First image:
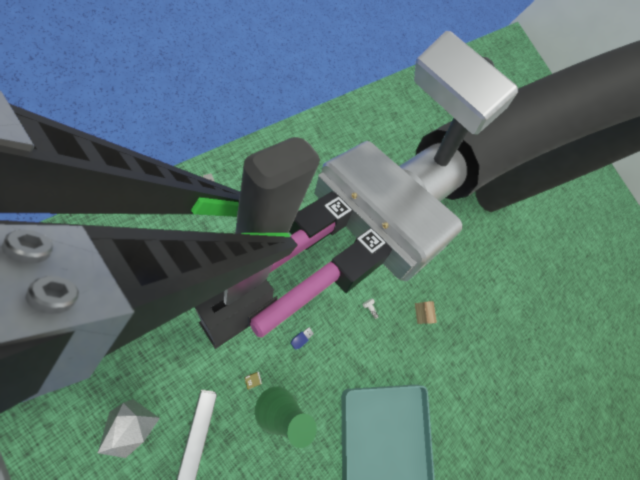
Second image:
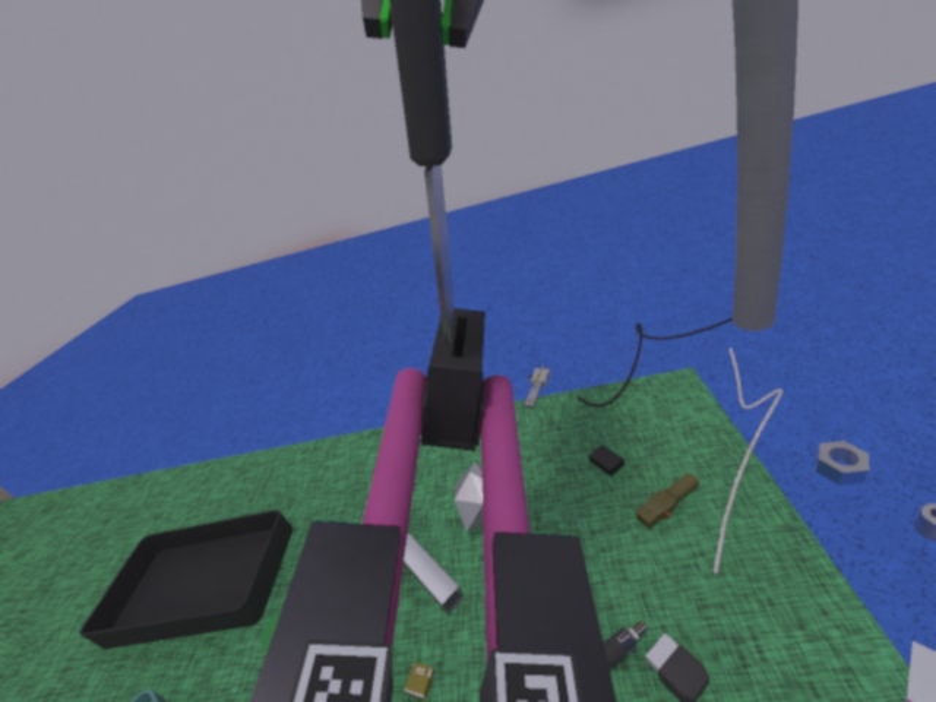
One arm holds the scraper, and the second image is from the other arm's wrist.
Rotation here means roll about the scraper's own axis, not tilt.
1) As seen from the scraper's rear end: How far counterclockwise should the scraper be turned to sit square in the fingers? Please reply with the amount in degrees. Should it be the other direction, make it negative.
0.0
